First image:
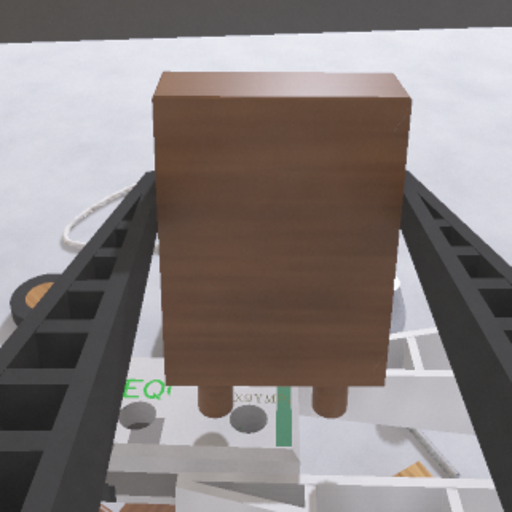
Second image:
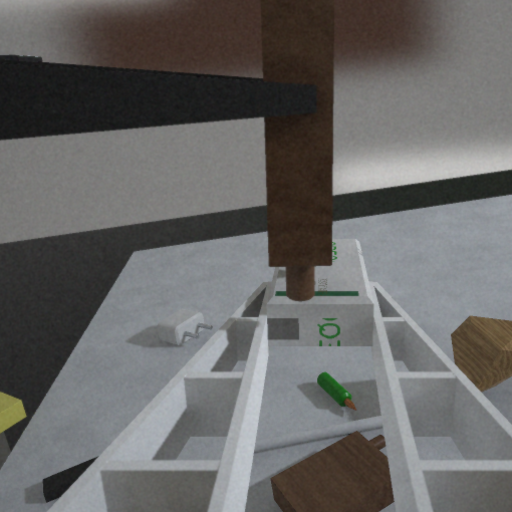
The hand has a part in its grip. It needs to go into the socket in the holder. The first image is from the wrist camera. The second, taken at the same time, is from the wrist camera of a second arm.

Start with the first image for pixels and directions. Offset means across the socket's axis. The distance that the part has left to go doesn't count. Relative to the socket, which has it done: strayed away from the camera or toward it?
toward
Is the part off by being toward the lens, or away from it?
Toward the lens, 1.9 mm.
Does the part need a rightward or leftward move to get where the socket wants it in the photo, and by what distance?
Leftward, 18.7 mm
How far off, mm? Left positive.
-18.7 mm
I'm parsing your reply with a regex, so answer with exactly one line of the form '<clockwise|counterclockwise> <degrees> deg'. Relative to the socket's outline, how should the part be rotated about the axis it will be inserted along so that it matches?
clockwise 3 deg
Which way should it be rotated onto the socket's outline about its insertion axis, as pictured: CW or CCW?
CW
